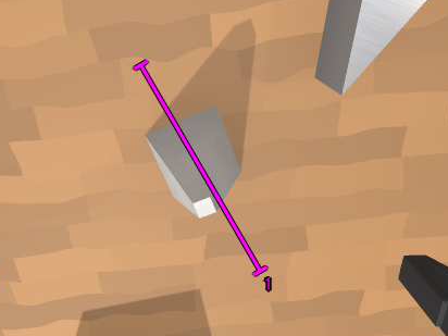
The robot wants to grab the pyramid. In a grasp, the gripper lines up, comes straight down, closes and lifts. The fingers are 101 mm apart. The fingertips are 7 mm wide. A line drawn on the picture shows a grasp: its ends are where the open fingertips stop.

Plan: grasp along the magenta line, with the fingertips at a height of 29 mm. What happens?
It's held firmly, and lifts cleanly.
